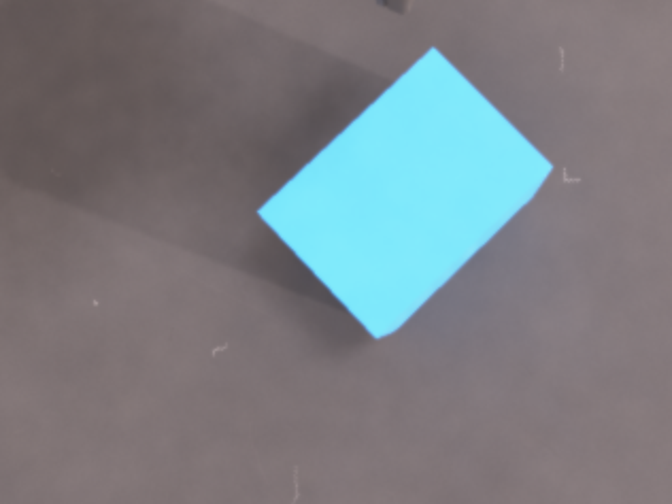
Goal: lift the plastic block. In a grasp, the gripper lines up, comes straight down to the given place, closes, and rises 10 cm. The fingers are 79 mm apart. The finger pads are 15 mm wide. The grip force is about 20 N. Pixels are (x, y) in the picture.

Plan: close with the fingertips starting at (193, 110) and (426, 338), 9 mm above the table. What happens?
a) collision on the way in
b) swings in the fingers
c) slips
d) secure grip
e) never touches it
d
